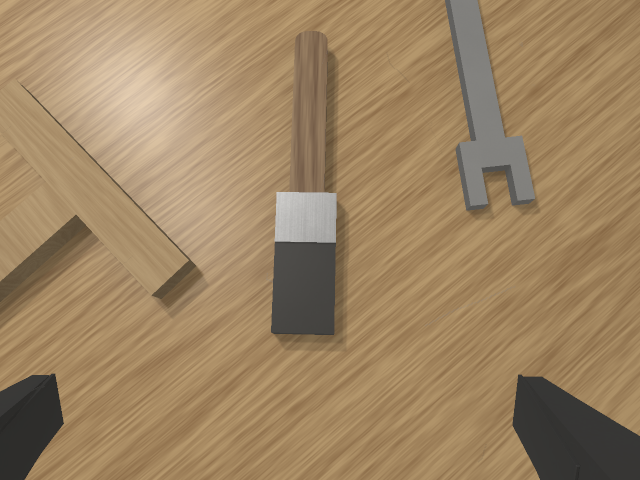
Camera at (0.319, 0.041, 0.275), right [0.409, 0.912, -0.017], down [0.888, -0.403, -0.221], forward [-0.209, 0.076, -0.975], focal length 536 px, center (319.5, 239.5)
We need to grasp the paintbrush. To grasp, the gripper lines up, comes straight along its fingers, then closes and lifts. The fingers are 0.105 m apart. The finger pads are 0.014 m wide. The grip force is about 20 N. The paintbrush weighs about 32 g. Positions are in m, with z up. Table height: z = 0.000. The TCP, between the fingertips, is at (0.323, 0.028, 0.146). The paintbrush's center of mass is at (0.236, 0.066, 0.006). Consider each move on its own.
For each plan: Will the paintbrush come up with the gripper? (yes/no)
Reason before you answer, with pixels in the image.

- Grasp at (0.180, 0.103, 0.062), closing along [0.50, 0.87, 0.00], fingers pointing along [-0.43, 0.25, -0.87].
Open fingertips: (212, 4) and (445, 22)
Their height above the table: 0.062 m
Way in: clear.
Between the pads: nothing. They close 0.054 m short of it.
Answer: no

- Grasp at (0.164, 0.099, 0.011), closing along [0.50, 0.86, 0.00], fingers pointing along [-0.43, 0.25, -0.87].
Open fingertips: (213, 43) and (404, 60)
Their height above the table: 0.011 m
Way in: clear.
The fingers overlap it by 0.005 m from their tips.
Width at the pads: 0.018 m
Once gripped, the pads press on it about 10° from head-on.
Weight: about 32 g
Center of mass: (307, 192)
The pads can hold that.
Answer: yes

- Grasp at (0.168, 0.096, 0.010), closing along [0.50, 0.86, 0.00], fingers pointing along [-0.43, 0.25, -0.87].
Open fingertips: (212, 51) and (402, 68)
Their height above the table: 0.010 m
Way in: clear.
The fingers overlap it by 0.006 m from their tips.
Width at the pads: 0.018 m
Once gripped, the pads press on it about 10° from head-on.
Weight: about 32 g
Center of mass: (307, 192)
The pads can hold that.
Answer: yes

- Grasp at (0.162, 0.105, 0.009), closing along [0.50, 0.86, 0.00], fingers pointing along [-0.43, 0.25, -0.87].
Open fingertips: (222, 39) and (411, 55)
Their height above the table: 0.009 m
Way in: clear.
The fingers overlap it by 0.007 m from their tips.
Width at the pads: 0.018 m
Once gripped, the pads press on it head-on.
Weight: about 32 g
Center of mass: (307, 192)
The pads can hold that.
Answer: yes

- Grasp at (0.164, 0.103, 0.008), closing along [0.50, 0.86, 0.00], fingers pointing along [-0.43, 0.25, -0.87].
Open fingertips: (221, 44) and (409, 60)
Their height above the table: 0.008 m
Way in: clear.
The fingers overlap it by 0.009 m from their tips.
Width at the pads: 0.018 m
Once gripped, the pads press on it head-on.
Weight: about 32 g
Center of mass: (307, 192)
The pads can hold that.
Answer: yes

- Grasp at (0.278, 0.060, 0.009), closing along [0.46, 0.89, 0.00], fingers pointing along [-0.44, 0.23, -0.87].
Open fingertips: (225, 262) and (434, 274)
Their height above the table: 0.009 m
Way in: clear.
The fingers overlap it by 0.007 m from their tips.
Width at the pads: 0.032 m
Once gripped, the pads press on it about 10° from head-on.
Weight: about 32 g
Center of mass: (307, 192)
The pads can hold that.
Answer: yes
